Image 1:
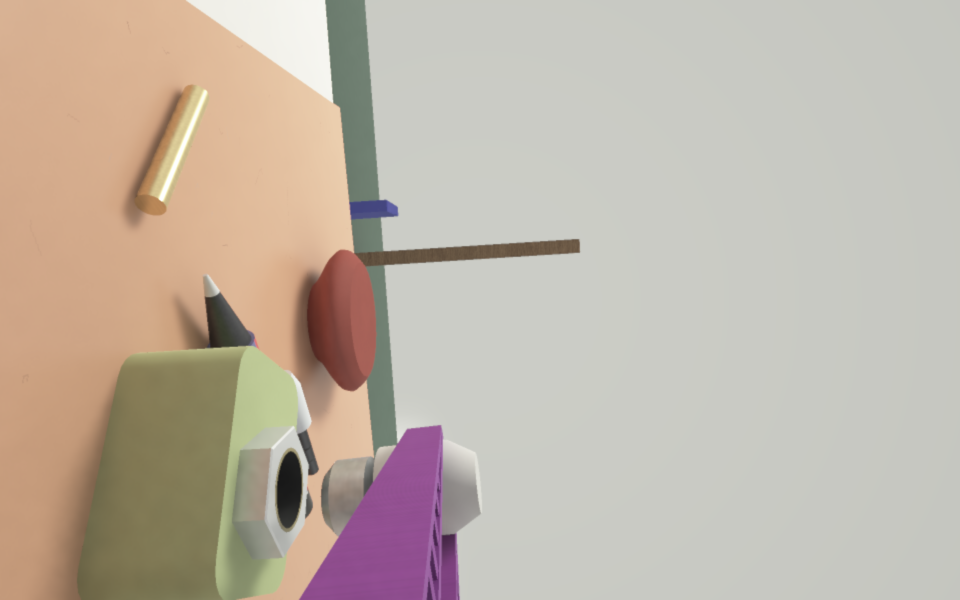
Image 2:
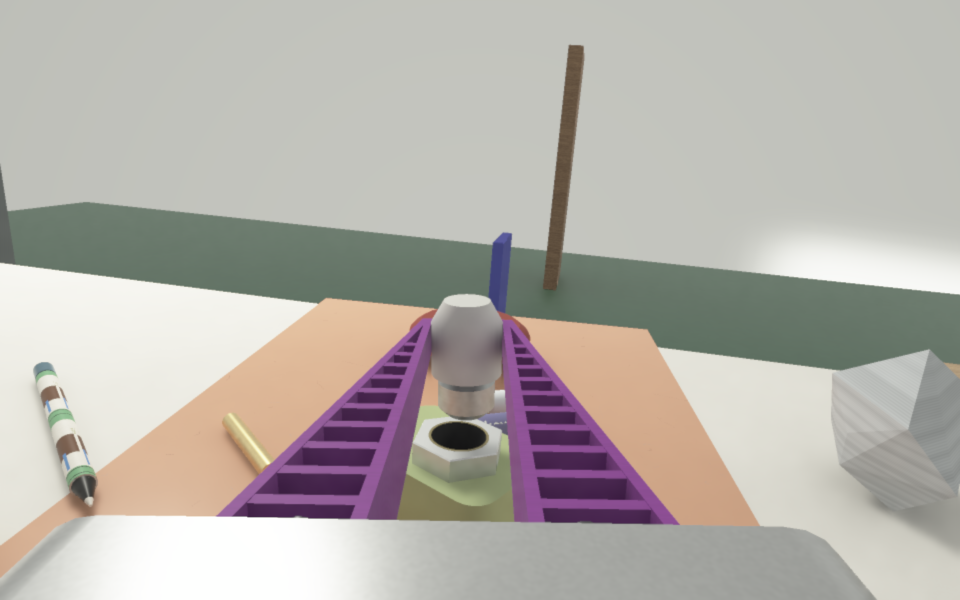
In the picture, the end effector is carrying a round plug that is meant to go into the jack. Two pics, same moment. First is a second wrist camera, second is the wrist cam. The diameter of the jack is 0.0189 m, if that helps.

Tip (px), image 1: (329, 498)
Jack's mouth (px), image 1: (289, 489)
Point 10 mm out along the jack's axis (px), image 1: (328, 486)
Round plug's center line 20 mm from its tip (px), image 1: (407, 490)
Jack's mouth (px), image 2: (458, 435)
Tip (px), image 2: (466, 411)
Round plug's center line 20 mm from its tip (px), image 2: (466, 354)
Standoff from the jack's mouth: 10.6 mm
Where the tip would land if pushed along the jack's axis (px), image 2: (464, 439)
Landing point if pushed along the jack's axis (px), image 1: (287, 501)
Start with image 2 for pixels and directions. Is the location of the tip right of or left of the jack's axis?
Right
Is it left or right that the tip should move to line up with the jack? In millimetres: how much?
1.8 mm left
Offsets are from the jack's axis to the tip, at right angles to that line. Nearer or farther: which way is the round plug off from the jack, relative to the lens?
Nearer
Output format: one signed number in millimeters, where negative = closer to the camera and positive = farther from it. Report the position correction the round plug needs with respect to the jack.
2.6
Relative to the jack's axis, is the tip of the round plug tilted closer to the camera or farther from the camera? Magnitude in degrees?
0.1° closer
